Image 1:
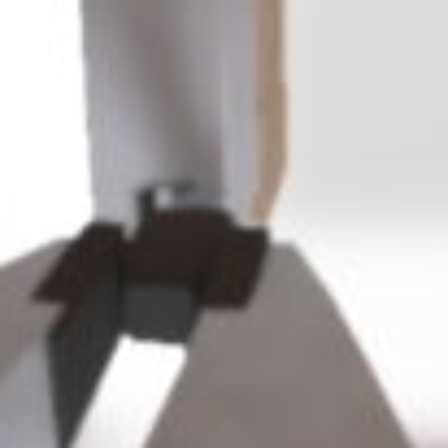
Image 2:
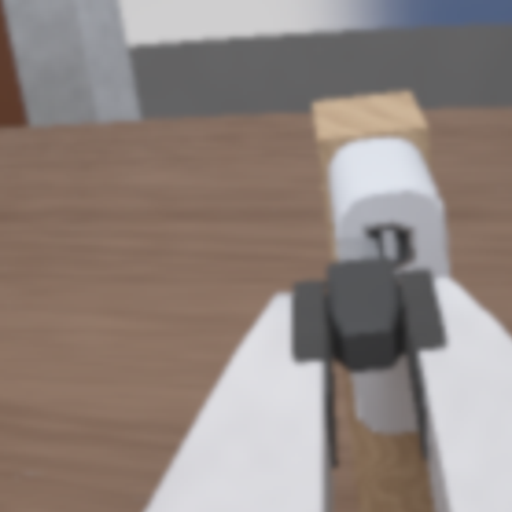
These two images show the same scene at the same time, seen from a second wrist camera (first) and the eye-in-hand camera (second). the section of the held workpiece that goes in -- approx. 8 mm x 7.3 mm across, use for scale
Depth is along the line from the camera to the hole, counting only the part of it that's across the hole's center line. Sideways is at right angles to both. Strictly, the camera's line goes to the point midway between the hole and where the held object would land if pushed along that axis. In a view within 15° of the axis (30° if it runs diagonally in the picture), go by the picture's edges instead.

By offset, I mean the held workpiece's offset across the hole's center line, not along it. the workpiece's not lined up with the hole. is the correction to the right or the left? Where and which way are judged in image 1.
to the left
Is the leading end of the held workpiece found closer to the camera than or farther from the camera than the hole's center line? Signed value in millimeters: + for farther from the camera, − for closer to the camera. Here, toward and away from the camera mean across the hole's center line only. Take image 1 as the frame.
-3.1
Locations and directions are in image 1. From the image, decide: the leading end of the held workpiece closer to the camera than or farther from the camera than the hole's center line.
Closer
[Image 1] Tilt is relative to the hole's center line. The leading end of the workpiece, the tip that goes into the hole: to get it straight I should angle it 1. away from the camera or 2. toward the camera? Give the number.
2
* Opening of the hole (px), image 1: [162, 211]
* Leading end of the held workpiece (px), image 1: [203, 215]
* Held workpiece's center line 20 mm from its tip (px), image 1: [180, 269]
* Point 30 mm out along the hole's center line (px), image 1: [110, 303]
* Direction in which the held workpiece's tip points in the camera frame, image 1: [0.01, -0.14, 0.99]
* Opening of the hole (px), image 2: [390, 247]
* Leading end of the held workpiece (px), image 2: [359, 255]
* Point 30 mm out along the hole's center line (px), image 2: [409, 322]
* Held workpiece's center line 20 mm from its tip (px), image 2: [364, 307]
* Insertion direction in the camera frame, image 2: [0.02, -0.43, 0.90]
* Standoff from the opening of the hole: 1.5 mm
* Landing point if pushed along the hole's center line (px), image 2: [358, 251]
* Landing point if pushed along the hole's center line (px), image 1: [205, 211]
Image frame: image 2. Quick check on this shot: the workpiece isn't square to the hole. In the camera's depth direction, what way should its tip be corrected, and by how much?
Away from the camera, 2°
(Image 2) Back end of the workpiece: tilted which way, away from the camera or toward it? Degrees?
Away from the camera, 2°
